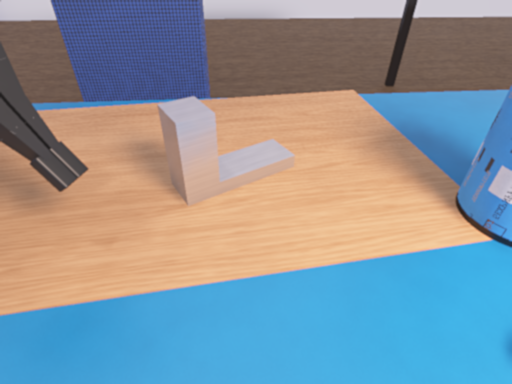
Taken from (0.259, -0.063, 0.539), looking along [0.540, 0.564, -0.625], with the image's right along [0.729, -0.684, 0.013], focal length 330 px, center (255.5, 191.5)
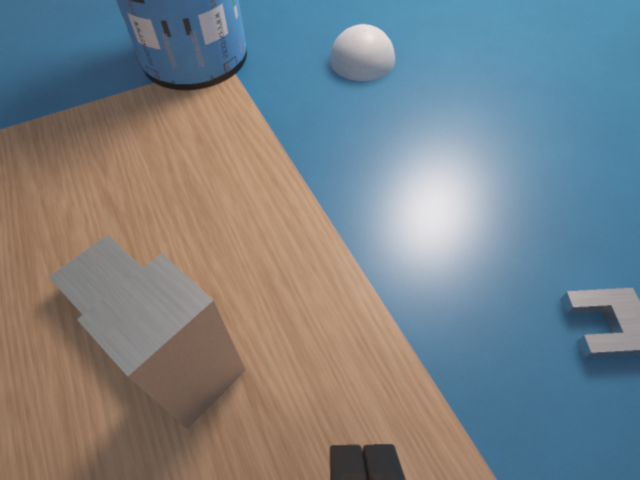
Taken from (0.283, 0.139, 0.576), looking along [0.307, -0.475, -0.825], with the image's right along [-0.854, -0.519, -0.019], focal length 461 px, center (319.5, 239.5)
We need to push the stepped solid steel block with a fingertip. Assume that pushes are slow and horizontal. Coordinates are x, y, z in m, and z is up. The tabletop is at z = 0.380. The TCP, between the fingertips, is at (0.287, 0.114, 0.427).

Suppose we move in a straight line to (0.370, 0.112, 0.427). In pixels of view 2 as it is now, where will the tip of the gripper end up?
(156, 319)

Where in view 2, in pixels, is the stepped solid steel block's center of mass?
(157, 332)

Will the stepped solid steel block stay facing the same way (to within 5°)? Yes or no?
Yes
